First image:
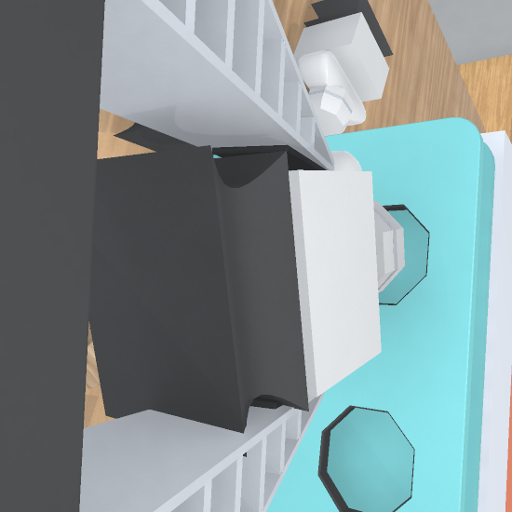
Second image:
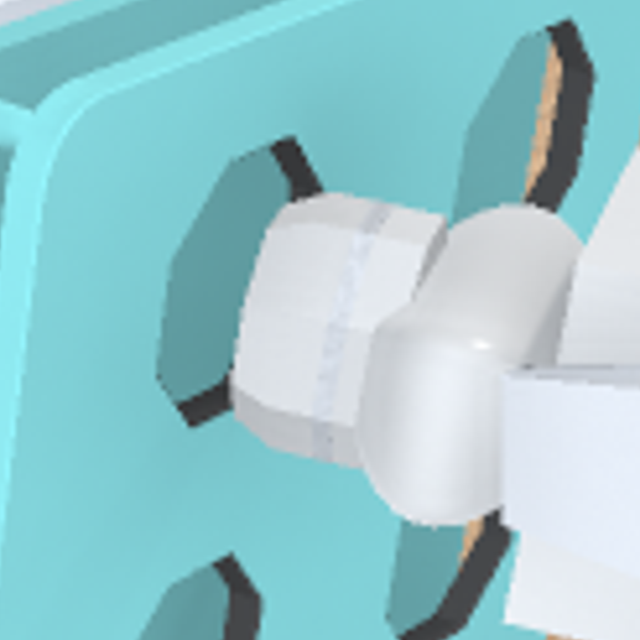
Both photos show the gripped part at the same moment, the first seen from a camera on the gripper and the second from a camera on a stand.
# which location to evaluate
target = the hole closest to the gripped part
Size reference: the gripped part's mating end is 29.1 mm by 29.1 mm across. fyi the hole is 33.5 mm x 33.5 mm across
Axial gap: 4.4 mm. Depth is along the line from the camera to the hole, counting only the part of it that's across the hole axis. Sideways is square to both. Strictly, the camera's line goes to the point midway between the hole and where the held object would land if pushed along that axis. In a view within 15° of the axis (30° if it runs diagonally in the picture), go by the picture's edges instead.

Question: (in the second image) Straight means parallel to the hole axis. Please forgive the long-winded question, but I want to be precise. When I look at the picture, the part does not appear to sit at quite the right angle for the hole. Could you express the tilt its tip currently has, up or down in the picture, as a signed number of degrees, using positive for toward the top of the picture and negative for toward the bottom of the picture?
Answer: -7.0°
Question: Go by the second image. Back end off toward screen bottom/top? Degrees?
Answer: Toward screen top, 7.0°
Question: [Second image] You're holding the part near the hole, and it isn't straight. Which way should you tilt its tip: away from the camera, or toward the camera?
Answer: away
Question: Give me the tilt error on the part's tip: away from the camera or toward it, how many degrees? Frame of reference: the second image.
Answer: Toward the camera, 18.3°
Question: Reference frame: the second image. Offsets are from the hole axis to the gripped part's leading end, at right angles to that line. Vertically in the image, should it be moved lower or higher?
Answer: Higher
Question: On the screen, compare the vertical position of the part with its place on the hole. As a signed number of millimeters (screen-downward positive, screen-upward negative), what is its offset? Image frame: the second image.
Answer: +2 mm
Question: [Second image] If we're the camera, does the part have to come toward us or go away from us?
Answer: away from us
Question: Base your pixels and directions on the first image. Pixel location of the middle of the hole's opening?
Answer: (381, 254)
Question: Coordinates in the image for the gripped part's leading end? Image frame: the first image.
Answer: (371, 244)
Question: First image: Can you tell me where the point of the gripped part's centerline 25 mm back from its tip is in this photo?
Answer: (330, 255)
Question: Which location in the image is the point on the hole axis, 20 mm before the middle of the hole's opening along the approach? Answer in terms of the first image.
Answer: (351, 241)
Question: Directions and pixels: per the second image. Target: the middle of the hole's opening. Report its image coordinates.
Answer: (241, 282)
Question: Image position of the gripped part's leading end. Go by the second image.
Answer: (259, 311)
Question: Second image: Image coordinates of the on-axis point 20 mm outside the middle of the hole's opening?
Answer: (383, 333)
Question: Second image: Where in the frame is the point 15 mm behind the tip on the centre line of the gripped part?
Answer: (381, 338)
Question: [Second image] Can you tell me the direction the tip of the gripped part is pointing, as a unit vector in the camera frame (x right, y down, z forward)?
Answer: [-0.94, -0.23, 0.24]
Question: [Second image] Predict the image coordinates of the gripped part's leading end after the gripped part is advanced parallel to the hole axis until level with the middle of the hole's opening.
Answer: (229, 299)
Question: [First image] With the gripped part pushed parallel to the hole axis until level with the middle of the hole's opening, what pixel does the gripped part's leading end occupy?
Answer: (377, 247)
